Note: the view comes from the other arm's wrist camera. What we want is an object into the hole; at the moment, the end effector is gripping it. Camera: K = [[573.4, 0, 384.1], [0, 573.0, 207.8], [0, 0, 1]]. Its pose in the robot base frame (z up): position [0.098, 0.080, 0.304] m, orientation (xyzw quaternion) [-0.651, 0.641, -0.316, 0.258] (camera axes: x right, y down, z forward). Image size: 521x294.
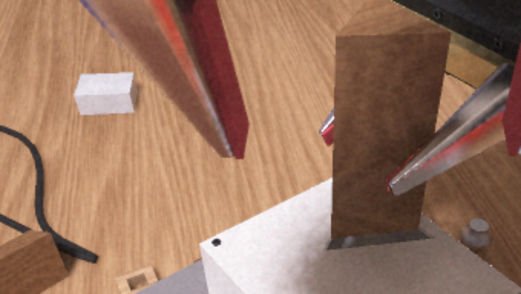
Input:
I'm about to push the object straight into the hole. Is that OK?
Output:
Yes. It's lined up and straight, so guide it straight in.
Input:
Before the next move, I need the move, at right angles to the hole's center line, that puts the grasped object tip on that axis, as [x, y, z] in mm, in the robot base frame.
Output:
[1.6, -1.8, 0.0]
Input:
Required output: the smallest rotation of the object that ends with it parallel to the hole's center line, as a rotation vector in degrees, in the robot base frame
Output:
[0, 0, 0]
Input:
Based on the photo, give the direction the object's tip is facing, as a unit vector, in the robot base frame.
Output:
[0.00, 0.00, -1.00]
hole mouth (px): (373, 221)
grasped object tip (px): (370, 216)
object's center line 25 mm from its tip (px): (373, 174)
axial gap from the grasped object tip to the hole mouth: 5 mm
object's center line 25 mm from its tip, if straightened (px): (373, 174)
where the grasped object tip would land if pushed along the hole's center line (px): (369, 223)
